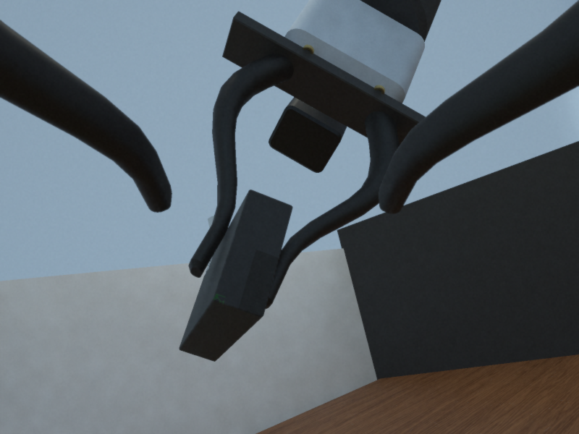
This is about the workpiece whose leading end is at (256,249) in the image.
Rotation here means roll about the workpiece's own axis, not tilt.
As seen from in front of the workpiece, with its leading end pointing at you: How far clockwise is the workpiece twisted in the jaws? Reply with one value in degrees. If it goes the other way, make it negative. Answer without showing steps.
-10
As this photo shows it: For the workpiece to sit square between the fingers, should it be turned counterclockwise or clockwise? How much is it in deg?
clockwise, 10°
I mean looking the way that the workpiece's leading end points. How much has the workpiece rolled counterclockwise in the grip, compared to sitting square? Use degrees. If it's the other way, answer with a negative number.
-10
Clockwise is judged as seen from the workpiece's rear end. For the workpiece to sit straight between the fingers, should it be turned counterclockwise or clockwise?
counterclockwise
